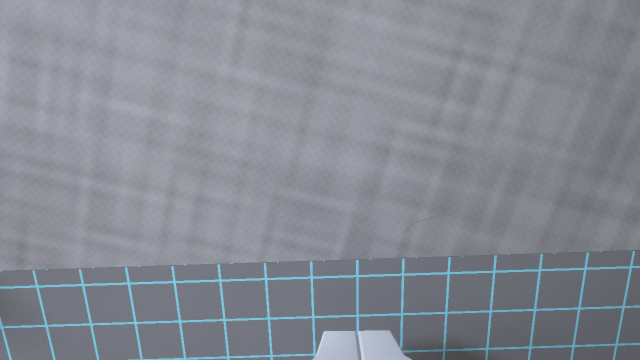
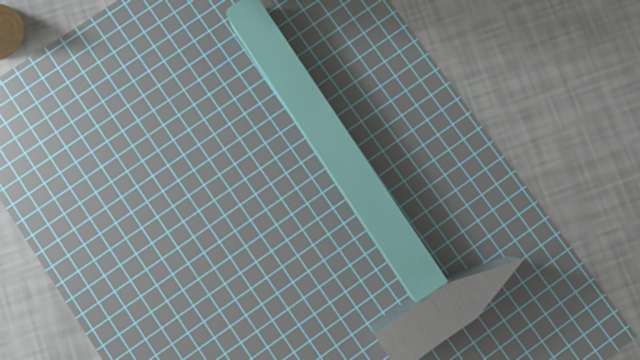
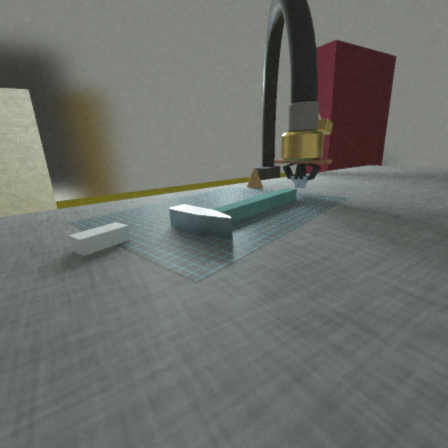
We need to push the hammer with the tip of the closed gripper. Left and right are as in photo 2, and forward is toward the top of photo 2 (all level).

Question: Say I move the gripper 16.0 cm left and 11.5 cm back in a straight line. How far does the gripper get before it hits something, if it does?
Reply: All the way
